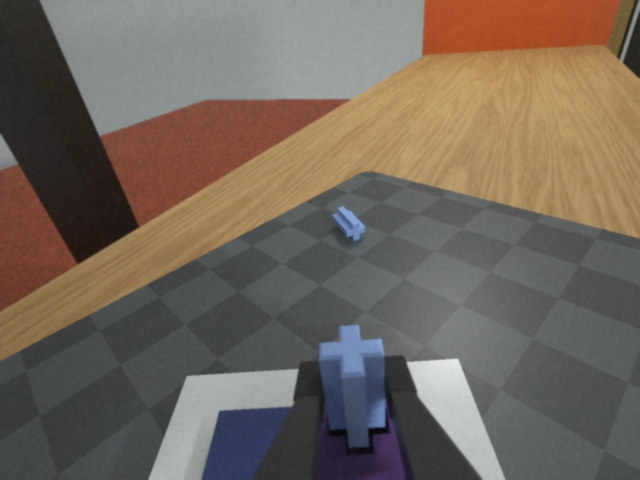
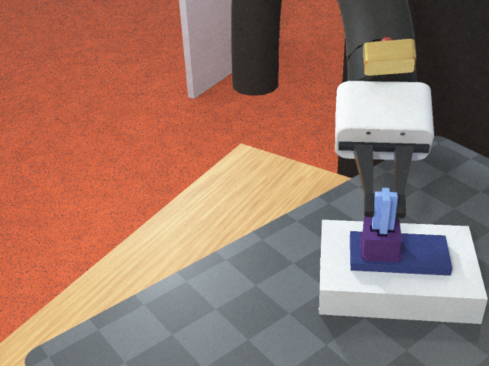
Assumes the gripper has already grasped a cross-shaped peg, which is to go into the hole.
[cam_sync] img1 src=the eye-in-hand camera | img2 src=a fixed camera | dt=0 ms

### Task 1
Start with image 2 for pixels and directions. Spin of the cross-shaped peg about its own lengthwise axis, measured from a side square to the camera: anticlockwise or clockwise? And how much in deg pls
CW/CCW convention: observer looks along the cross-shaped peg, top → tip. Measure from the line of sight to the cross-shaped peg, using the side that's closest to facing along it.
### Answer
7° anticlockwise
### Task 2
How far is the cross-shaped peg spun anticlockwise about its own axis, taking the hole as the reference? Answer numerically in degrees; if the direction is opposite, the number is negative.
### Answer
0
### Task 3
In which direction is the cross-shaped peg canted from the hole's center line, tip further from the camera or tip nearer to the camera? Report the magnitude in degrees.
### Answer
0°
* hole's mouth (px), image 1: (357, 421)
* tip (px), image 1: (356, 420)
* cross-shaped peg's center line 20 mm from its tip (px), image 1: (354, 389)
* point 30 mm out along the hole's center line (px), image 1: (353, 373)
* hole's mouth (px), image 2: (382, 228)
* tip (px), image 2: (382, 227)
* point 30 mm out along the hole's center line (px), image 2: (385, 204)
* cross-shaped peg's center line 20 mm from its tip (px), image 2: (384, 212)
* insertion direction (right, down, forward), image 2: [0.04, 0.82, 0.58]
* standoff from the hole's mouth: 1.0 mm
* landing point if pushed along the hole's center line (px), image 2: (382, 228)
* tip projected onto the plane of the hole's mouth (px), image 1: (356, 422)
